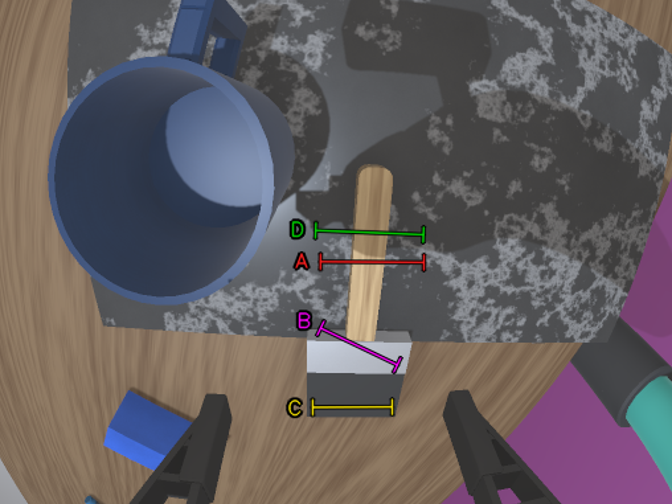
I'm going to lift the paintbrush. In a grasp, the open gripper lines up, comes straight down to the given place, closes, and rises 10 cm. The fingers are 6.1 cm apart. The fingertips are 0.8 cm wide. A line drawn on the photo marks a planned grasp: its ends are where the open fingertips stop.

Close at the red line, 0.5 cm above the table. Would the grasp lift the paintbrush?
Yes.
